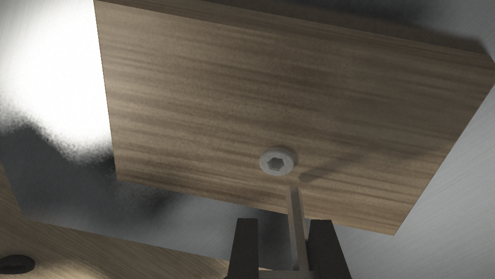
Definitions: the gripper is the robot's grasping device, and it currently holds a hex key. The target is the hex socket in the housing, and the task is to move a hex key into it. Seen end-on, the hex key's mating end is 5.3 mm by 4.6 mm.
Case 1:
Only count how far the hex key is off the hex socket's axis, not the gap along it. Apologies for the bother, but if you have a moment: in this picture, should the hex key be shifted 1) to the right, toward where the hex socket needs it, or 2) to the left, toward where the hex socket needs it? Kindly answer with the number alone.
2

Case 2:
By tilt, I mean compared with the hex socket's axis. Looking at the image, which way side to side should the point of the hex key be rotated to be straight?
Right

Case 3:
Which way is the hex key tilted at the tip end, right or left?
Left

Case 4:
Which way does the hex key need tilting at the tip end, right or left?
Right

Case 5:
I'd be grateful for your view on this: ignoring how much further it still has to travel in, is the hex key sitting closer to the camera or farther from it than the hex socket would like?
farther

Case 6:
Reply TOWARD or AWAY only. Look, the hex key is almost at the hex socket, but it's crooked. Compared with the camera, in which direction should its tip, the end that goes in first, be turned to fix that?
TOWARD

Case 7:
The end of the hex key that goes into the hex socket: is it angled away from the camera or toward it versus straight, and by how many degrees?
Away from the camera, 6.1°
